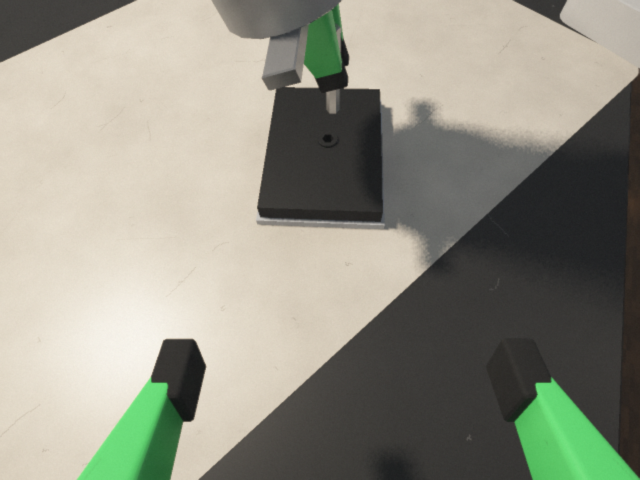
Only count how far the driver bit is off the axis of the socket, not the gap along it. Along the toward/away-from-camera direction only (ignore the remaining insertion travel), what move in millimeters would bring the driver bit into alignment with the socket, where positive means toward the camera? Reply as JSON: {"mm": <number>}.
{"mm": -7.2}

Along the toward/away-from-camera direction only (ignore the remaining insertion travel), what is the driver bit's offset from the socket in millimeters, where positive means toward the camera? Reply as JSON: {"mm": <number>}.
{"mm": 7.2}

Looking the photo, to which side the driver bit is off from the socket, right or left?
Right
